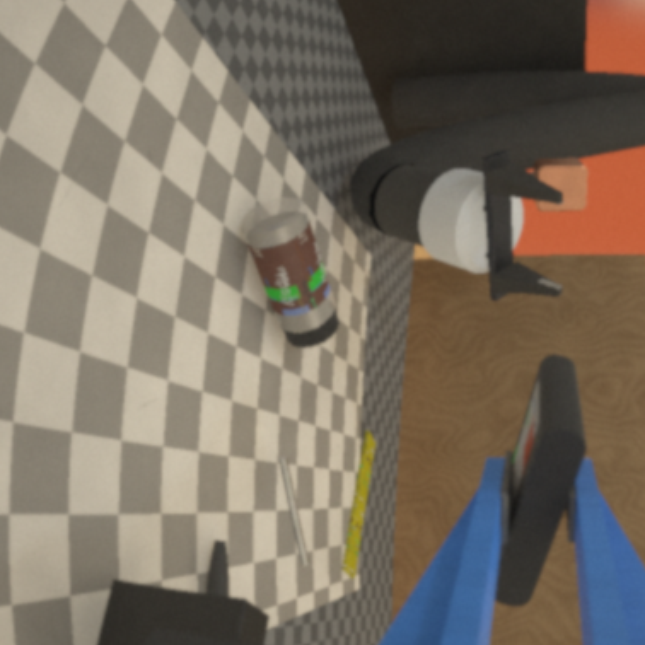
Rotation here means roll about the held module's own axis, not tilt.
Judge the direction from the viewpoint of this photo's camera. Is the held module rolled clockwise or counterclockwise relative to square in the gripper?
Clockwise
